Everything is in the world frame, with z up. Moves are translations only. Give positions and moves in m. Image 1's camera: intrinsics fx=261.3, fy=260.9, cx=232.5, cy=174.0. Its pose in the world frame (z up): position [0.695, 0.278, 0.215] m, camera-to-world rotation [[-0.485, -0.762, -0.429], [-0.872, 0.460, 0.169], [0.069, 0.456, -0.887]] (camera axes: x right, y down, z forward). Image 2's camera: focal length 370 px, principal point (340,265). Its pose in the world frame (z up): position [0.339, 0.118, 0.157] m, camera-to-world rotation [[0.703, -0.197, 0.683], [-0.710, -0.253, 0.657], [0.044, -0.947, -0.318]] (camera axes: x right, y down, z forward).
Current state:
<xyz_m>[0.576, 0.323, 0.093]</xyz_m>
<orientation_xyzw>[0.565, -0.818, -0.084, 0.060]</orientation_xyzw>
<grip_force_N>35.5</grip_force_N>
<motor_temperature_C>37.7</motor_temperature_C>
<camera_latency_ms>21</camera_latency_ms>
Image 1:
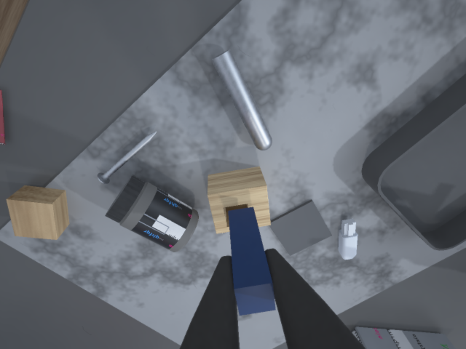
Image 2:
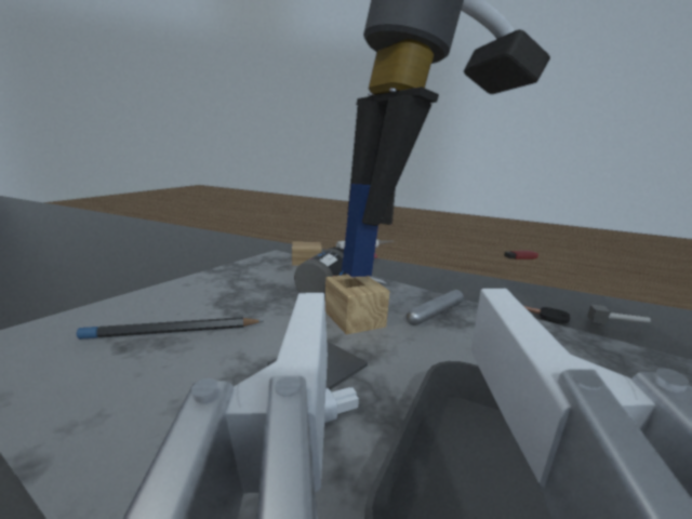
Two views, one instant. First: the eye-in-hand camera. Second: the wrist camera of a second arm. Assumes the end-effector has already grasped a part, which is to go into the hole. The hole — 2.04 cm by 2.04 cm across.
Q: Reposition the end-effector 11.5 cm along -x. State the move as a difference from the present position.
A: [-0.115, 0.000, 0.000]
